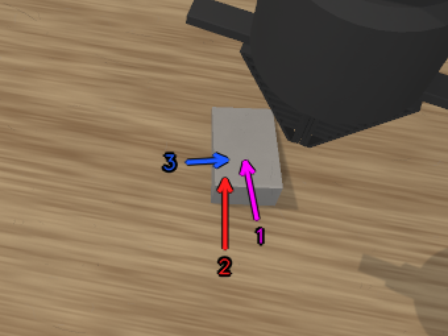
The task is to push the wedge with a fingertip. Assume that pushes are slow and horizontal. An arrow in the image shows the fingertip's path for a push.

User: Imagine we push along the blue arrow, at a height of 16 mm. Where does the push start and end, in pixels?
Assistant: From [187, 162] to [226, 159]

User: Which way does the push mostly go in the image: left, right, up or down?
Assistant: right

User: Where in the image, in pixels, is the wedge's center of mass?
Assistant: [244, 162]

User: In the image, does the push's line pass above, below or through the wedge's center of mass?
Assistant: Through it

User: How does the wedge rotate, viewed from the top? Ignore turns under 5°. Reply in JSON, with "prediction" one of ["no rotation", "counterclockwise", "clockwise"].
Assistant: {"prediction": "no rotation"}
